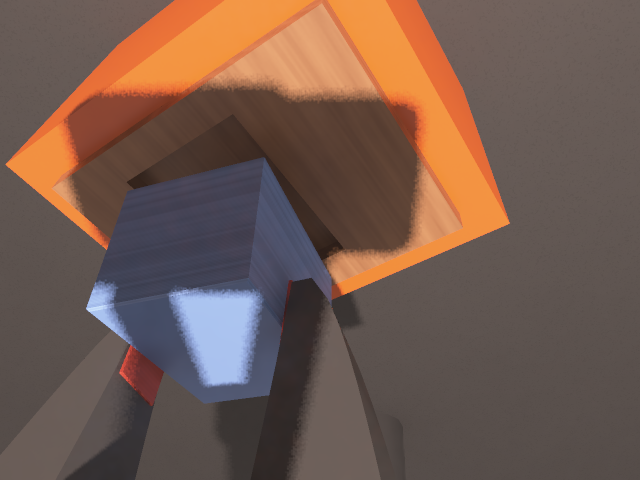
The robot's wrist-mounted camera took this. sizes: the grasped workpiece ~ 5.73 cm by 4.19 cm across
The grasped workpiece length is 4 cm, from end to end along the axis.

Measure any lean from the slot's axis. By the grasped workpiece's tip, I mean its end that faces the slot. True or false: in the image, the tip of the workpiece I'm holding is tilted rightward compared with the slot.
False

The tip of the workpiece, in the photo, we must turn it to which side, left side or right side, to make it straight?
right

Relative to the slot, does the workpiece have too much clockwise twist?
Yes.

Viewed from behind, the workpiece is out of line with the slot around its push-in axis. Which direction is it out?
Clockwise

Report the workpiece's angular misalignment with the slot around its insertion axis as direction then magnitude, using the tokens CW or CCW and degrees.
CW 16

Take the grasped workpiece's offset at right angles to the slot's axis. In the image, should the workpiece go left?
Yes

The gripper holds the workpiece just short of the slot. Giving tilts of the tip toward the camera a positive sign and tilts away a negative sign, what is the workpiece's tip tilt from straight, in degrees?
+9°

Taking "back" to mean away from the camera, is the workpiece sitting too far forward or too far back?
too far back

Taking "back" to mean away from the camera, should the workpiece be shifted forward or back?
forward

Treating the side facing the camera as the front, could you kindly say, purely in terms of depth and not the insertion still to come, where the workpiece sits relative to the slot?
Behind it
